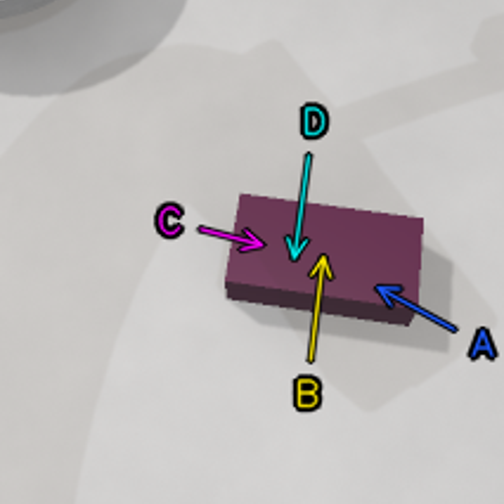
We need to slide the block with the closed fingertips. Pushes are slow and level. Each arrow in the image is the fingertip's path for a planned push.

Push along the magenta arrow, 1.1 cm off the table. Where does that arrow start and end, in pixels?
From (200, 229) to (261, 244)

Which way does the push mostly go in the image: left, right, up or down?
right

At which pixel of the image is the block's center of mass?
(323, 259)

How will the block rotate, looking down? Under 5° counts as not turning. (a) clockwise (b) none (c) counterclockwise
b
